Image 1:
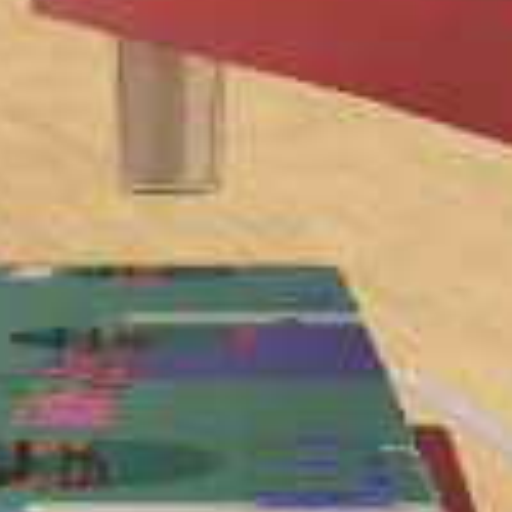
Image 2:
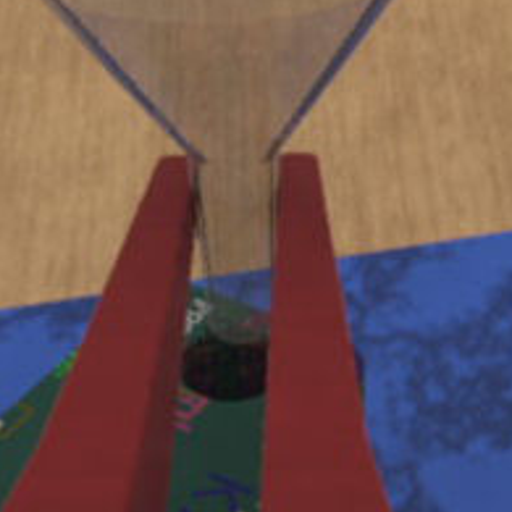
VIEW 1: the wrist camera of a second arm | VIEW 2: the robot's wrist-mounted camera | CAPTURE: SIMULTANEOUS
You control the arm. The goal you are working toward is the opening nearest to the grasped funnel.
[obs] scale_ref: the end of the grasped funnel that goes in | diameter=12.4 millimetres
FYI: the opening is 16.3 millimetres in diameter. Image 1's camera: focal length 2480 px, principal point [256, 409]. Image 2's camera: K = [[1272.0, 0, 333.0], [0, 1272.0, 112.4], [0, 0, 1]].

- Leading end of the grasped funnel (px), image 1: [169, 191]
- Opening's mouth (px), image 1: [153, 272]
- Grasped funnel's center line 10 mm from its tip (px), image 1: [168, 85]
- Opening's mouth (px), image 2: [233, 362]
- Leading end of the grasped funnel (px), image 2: [243, 321]
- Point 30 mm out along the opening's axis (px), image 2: [222, 193]
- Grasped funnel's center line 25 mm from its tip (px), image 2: [235, 176]
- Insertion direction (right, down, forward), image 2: [0.01, 0.86, 0.51]
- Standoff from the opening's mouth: 8 mm
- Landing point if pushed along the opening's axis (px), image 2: [245, 362]
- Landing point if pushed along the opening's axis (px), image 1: [169, 272]
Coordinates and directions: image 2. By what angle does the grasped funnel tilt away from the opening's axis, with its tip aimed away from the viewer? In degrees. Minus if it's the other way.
0.2
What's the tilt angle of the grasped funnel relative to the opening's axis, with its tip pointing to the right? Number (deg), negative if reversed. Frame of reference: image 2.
0.0
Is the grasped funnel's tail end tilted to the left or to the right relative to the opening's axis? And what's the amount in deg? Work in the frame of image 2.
0.0 deg
